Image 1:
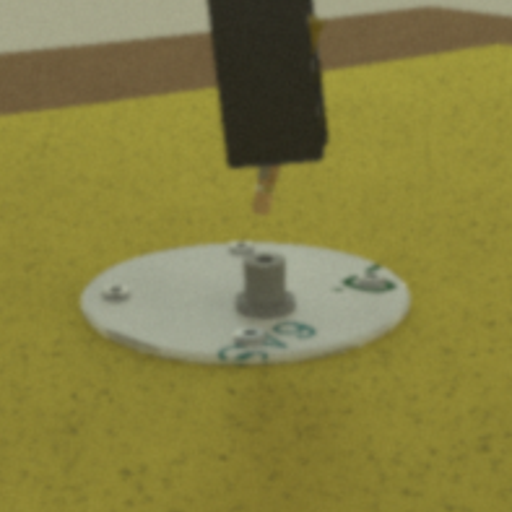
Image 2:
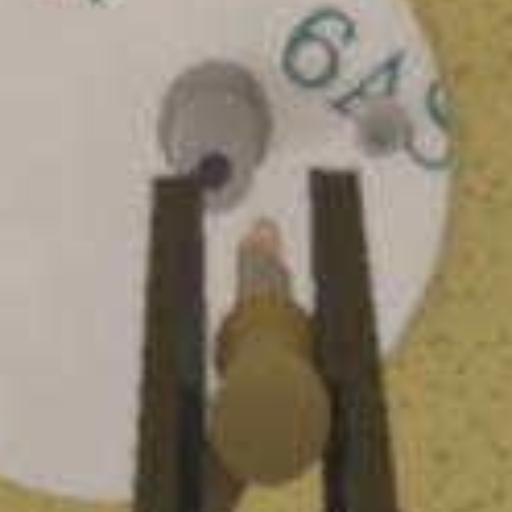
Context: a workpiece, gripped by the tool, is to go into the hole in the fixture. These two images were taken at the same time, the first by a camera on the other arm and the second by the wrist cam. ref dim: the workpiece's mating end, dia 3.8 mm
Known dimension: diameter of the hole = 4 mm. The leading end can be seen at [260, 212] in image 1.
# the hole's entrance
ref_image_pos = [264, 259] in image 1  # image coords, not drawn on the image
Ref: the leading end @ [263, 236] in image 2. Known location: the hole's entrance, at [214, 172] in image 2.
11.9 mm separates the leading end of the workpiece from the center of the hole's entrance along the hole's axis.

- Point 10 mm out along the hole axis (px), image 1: [263, 214]
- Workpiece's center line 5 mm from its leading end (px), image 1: [265, 189]
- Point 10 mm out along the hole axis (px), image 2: [213, 225]
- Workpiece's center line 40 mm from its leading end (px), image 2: [269, 406]
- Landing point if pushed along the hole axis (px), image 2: [260, 172]
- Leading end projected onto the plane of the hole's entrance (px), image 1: [260, 266]
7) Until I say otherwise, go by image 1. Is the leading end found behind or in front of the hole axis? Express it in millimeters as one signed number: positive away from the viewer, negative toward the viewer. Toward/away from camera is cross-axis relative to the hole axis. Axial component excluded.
-4.9
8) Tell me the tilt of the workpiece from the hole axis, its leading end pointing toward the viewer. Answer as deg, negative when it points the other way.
-1
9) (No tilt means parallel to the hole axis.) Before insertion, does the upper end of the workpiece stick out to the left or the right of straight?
right
